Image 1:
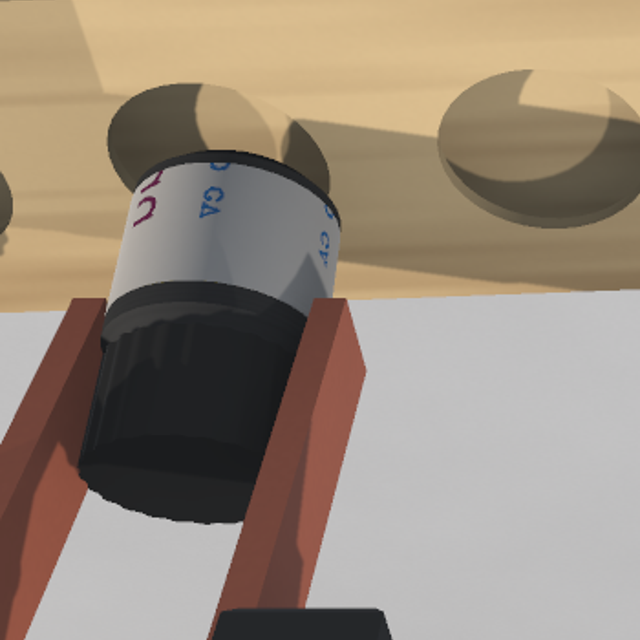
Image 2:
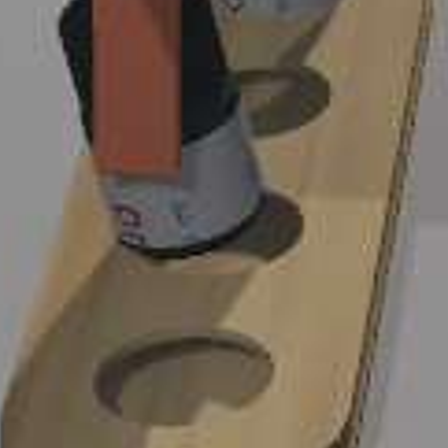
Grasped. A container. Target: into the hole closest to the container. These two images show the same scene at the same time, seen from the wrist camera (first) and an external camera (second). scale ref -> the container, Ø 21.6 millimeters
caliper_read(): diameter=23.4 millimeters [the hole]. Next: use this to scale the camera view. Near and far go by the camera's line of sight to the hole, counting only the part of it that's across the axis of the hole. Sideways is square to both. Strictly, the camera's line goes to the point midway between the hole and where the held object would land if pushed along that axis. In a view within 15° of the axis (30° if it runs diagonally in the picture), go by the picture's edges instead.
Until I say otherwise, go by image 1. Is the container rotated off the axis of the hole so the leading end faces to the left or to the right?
left

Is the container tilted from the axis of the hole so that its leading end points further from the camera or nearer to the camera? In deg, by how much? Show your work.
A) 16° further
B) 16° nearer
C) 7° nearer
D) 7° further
Leading end at [242, 200]
30 mm back along its center line: [198, 442]
If it were straight, that would be at [176, 419]
The difference has a component of 20.0 px further from the camera
At about 5.67 px/mm, that's 20.0 / 5.67 = 3.5 mm
Its tail end leans asin(3.5 / 30) = 7° that way, so its leading end points nearer to the camera
=> C

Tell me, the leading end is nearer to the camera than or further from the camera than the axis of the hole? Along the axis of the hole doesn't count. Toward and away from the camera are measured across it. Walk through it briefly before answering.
Image 1: leading end at [242, 200], hole at [220, 166]
Image 2: leading end at [194, 223], hole at [219, 229]
Let g be the gap along the axis, d the offset away from image 1's camera, and s the offset to the right in image 1
s ≈ 3.1 mm
In image 1 it looks 2.8 mm out along the axis: 0.73 g + 0.69 d - 0.01 s = 2.8
In image 2 it looks -3.3 mm across the axis (right is positive): -0.77 d - 0.64 s = -3.3
Solving: g = 2.3 mm, d = 1.7 mm
=> further
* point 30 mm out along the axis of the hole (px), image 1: [151, 382]
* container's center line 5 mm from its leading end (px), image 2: [185, 192]
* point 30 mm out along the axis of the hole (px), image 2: [198, 38]
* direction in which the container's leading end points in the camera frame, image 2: [0.21, 0.83, 0.51]
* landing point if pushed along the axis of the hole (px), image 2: [195, 237]
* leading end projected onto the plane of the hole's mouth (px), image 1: [246, 185]

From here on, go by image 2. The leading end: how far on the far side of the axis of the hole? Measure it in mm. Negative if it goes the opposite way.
-1.3

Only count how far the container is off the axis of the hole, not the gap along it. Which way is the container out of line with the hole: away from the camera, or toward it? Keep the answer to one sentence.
It is out of line toward the camera.
